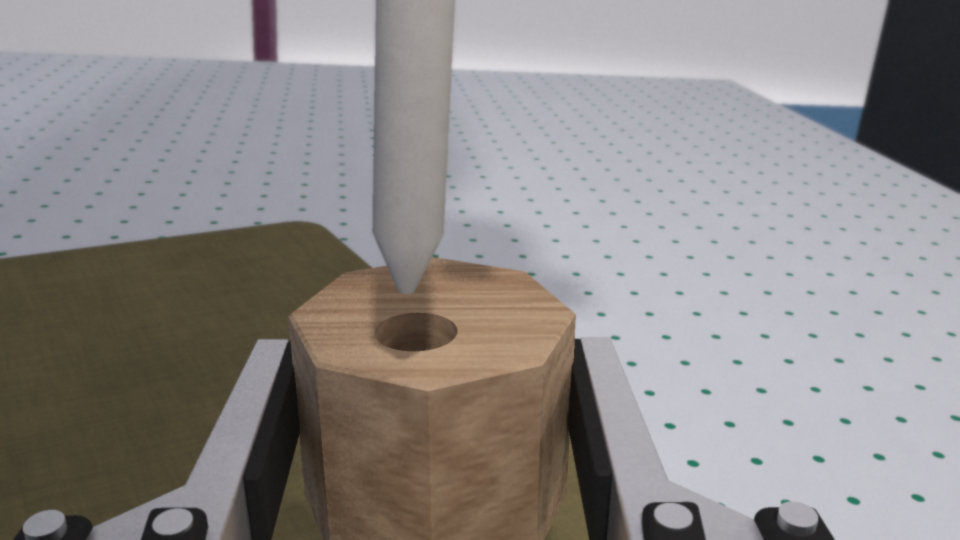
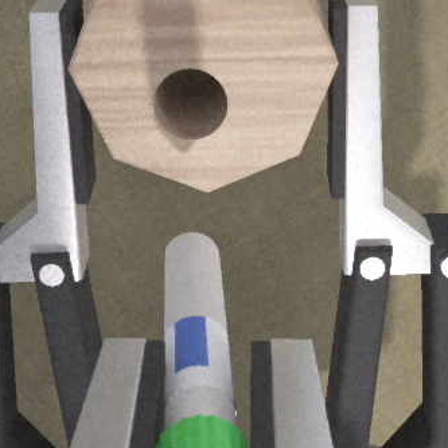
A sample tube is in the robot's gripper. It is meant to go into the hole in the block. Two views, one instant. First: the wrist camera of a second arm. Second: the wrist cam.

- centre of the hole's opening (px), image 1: [416, 331]
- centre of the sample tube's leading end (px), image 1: [406, 290]
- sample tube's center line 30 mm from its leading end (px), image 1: [414, 46]
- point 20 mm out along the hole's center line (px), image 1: [412, 205]
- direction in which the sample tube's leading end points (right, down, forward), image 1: [-0.06, 0.91, 0.41]
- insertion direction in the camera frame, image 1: [0.00, 0.91, 0.40]
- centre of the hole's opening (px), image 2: [190, 104]
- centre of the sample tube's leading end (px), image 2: [190, 238]
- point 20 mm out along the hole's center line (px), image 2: [185, 141]
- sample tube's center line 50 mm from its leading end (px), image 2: [198, 395]
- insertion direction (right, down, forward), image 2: [-0.01, -0.38, 0.93]
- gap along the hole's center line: 15.3 mm
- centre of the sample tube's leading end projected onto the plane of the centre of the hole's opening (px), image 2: [194, 204]
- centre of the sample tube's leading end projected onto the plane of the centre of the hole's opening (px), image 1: [409, 395]

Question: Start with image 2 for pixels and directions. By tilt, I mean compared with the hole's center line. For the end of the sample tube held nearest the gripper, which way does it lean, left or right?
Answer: right

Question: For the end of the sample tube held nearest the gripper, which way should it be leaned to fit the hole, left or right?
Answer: left

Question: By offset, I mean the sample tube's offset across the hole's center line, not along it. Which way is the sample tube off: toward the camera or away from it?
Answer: Away from the camera, 17.9 mm.

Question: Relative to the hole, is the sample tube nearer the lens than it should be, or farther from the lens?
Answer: Farther

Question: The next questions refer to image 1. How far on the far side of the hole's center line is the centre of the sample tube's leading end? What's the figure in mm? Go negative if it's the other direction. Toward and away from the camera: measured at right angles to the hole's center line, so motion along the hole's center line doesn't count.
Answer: -18.0

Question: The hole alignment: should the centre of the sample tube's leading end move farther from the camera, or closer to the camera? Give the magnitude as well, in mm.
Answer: farther, 18.0 mm
